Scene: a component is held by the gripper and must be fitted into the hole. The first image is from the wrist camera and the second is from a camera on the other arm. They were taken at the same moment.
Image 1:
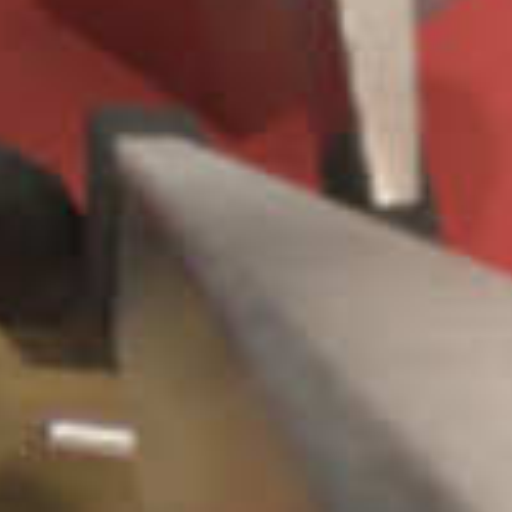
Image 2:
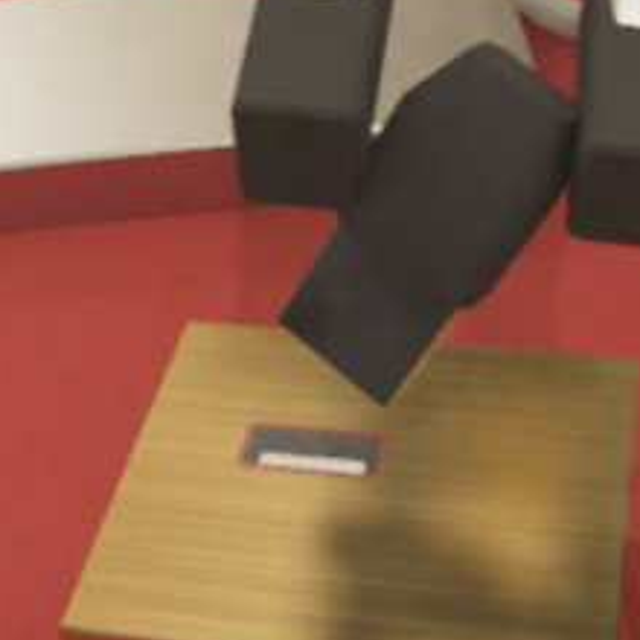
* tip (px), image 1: (85, 352)
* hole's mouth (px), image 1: (98, 435)
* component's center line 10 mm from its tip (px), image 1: (44, 297)
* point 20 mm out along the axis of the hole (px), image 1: (133, 294)
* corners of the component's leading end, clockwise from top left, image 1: (39, 330), (145, 335), (133, 375), (26, 368)
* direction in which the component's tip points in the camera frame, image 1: [0.37, 0.67, 0.64]
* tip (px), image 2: (338, 358)
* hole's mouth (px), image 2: (313, 450)
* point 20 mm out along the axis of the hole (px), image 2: (292, 278)
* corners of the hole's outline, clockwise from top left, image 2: (255, 426), (383, 438), (373, 475), (242, 462)
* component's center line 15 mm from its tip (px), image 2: (430, 223)
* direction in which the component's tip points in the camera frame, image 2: [-0.51, 0.71, 0.49]
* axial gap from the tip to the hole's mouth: 11.7 mm
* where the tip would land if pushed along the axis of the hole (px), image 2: (348, 453)
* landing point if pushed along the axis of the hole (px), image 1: (67, 431)

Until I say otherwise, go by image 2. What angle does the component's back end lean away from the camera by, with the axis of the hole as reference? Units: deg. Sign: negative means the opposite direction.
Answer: 5

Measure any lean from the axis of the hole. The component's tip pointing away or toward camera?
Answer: toward

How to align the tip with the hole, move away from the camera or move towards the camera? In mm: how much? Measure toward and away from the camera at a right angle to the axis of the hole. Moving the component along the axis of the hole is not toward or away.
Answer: 1.0 mm away

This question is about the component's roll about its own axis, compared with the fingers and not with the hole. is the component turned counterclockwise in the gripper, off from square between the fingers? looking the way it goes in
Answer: no

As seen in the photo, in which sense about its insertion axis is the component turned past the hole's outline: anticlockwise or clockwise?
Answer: clockwise

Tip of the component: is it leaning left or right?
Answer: Left.

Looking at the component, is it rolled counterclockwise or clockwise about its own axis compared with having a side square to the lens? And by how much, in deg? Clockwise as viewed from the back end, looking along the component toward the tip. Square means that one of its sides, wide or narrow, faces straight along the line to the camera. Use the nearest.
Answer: 10 deg clockwise
